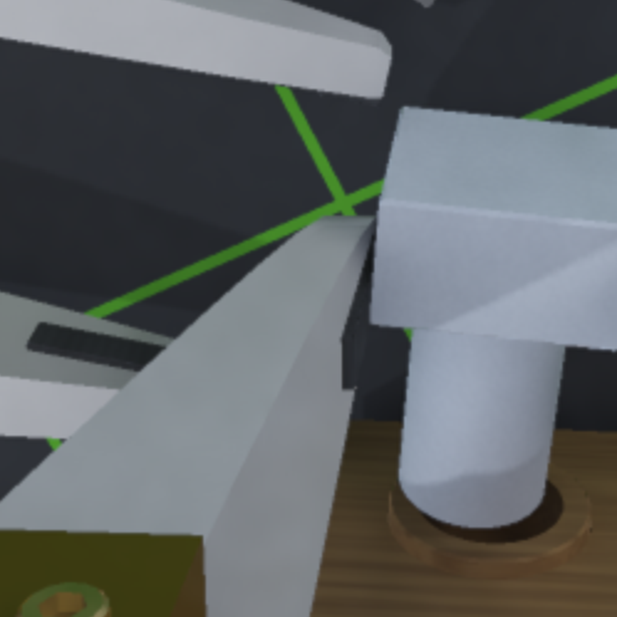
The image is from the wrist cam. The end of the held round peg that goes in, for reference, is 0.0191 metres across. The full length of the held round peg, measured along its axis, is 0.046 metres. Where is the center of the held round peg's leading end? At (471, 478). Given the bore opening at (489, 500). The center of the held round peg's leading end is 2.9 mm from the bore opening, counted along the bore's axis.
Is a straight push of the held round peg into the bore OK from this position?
Not yet. Swing the held round peg's back end 4° left and 6° to the far side, pivoting on its leading end. Shift the held round peg 2.5 mm right. Then guide it straight in.
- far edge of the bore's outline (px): (491, 461)
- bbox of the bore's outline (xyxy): [416, 461, 563, 543]
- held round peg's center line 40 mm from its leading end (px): (505, 204)
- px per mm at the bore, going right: 7.6
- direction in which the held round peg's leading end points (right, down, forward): [-0.09, 0.92, 0.38]
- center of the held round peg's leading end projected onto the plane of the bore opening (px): (471, 498)
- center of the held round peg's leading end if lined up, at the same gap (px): (490, 480)
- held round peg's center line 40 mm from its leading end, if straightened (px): (483, 189)
